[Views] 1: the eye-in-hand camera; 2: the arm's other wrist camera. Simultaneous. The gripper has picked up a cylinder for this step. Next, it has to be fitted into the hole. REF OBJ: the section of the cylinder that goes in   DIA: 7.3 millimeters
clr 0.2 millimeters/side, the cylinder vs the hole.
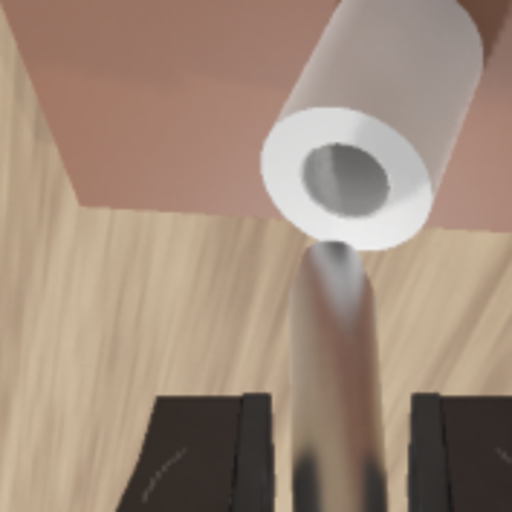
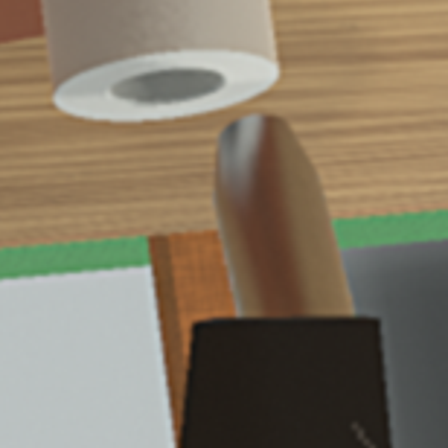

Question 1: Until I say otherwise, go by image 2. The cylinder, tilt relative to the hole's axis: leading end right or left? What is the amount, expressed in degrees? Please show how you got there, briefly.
Leading end at (253, 136)
10 mm back along its center line: (284, 265)
If it were straight, that would be at (274, 282)
The difference has a component of 11.0 px right
At about 15.29 px/mm, that's 11.0 / 15.29 = 0.7 mm
Its tail end leans asin(0.7 / 10) = 4° that way, so its leading end points left
Final answer: 4° left
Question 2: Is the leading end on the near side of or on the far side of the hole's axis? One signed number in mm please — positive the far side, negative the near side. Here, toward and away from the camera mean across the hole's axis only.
0.0
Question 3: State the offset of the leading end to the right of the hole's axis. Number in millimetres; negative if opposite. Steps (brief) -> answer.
Leading end at (253, 136), hole at (166, 87)
Gap along the axis ≈ 4.1 mm
Pushed straight in, it lands at (245, 77)
Its miss has a component of 79.5 px right
Scale that way ≈ 14.88 px/mm
Offset = 79.5 / 14.88 = 5.3 mm
Final answer: 5.3
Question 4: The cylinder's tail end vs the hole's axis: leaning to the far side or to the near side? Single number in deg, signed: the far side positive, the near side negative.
-19
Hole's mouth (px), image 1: (345, 182)
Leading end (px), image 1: (330, 260)
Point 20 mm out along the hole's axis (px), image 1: (270, 347)
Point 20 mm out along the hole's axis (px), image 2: (206, 381)
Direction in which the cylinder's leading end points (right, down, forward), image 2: [-0.21, -0.89, 0.41]
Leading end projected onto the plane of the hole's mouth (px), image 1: (344, 229)
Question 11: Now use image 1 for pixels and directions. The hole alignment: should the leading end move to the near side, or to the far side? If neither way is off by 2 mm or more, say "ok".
Near side
